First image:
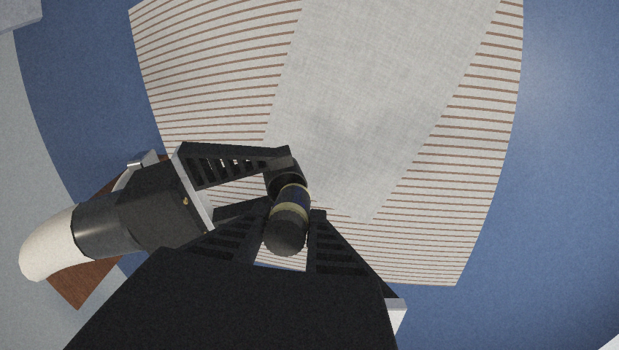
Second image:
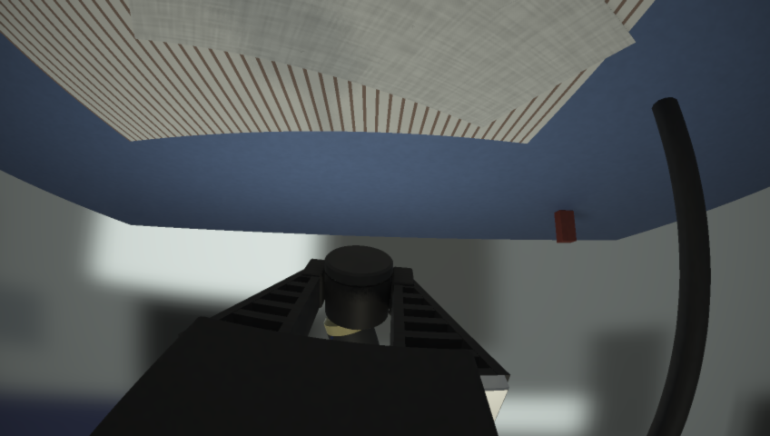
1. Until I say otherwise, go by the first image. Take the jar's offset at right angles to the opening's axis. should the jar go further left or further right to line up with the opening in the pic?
further left
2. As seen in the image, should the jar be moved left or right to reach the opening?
Left
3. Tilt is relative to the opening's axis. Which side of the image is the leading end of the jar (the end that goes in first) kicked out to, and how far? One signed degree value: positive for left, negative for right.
-13°
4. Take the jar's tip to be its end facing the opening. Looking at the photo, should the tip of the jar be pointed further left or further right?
It should be pointed further left.
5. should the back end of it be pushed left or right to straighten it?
right
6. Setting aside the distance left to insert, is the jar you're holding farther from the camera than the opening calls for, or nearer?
Farther
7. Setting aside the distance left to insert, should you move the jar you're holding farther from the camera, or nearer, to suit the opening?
Nearer
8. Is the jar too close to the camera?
No.
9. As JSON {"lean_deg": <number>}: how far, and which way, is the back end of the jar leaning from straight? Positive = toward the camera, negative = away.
{"lean_deg": 21}
